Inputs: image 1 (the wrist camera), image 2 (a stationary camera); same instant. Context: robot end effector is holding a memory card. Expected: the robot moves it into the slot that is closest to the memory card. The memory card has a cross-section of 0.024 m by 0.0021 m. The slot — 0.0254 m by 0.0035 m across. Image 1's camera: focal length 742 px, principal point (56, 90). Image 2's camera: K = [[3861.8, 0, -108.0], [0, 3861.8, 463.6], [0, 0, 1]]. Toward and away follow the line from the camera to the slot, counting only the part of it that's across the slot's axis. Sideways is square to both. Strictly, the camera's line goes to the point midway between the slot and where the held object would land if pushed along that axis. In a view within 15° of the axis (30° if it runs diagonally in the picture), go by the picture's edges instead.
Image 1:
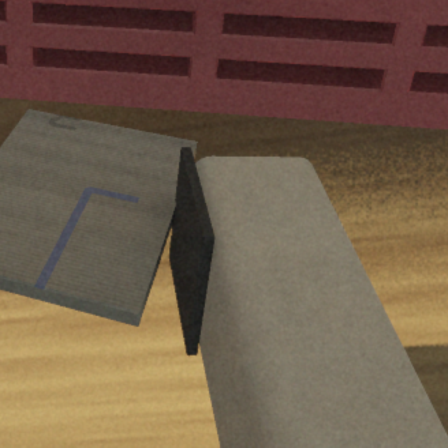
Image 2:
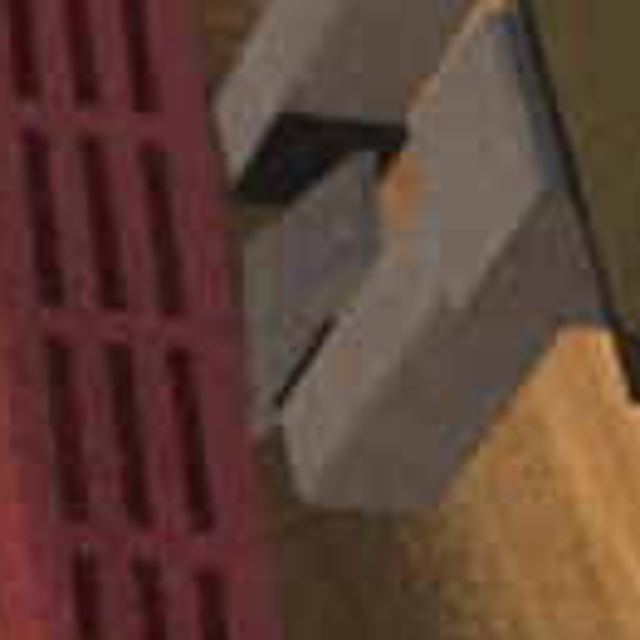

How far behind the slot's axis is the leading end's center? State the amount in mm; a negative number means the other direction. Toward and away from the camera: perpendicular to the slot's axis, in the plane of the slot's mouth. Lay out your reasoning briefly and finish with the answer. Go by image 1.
Image 1: leading end at (110, 130), slot at (110, 62)
Image 2: leading end at (254, 344), slot at (191, 438)
Let g be the gap along the axis, d the offset away from image 1's camera, and s the offset to the right in image 1
s ≈ 1.4 mm
In image 1 it looks 9.3 mm out along the axis: 0.47 g + 0.88 d - 0.01 s = 9.3
In image 2 it looks -1.0 mm across the axis (right is positive): 0.82 d - 0.57 s = -1.0
Solving: g = 20.3 mm, d = -0.2 mm
=> -0.2
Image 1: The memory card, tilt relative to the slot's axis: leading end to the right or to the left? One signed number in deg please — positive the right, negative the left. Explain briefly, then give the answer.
Leading end at (110, 130)
30 mm back along its center line: (32, 277)
If it were straight, that would be at (90, 287)
The difference has a component of 59.3 px to the left
At about 9.59 px/mm, that's 59.3 / 9.59 = 6.2 mm
Its tail end leans asin(6.2 / 30) = 12° that way, so its leading end points to the right
=> 12
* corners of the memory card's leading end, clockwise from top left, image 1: (28, 108), (197, 140), (195, 153), (29, 120)
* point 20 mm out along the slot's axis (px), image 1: (100, 129)
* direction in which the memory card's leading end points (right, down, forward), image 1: [0.33, -0.47, 0.82]
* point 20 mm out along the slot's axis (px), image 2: (256, 356)
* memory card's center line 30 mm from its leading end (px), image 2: (366, 259)
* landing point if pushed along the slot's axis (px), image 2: (188, 428)
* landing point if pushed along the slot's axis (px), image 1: (118, 62)
